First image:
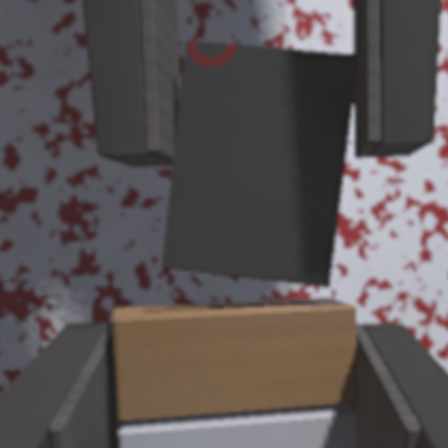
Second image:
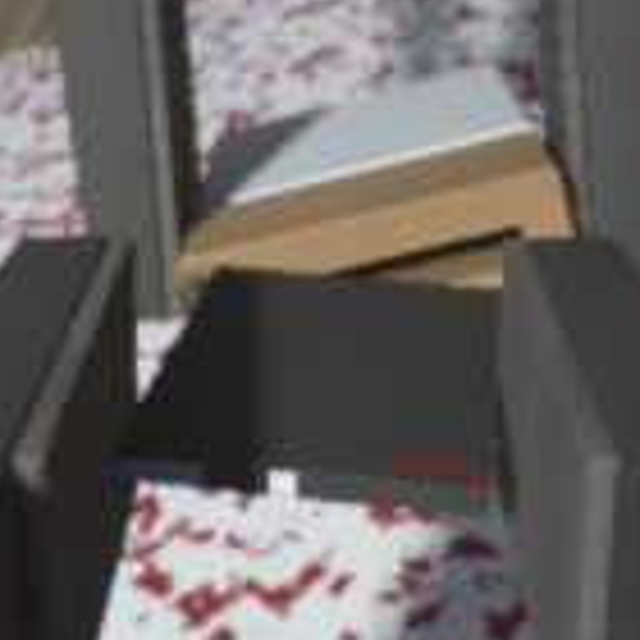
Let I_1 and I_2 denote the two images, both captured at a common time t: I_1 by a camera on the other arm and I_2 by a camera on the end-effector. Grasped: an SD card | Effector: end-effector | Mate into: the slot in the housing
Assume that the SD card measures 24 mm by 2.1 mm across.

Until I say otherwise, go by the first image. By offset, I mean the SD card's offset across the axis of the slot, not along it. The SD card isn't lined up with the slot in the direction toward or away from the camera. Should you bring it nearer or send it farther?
Farther

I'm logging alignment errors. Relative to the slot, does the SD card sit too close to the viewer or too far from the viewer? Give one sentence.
It sits too close to the viewer.

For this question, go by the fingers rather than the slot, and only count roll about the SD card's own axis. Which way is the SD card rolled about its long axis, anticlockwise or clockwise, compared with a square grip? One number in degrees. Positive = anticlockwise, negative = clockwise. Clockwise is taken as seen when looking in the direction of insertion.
-1

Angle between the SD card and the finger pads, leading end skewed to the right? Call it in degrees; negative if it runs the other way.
-8

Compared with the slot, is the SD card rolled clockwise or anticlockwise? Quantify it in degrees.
17° clockwise

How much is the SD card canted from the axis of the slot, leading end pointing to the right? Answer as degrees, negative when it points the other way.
-8
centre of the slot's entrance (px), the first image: x=231, y=306
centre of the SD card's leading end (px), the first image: x=245, y=277
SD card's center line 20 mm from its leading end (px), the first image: x=261, y=136
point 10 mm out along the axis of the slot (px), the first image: x=228, y=237
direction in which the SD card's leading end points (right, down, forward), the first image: [-0.12, 0.99, 0.07]
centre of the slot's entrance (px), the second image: x=382, y=278
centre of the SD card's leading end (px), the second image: x=358, y=287
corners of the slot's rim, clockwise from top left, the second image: x=235, y=294, x=521, y=224, x=530, y=262, x=246, y=331
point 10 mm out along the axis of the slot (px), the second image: x=387, y=321
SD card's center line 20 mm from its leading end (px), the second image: x=324, y=397
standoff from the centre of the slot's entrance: 4.2 mm
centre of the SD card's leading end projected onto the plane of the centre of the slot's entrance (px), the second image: x=357, y=270
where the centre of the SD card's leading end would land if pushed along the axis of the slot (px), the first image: x=245, y=307
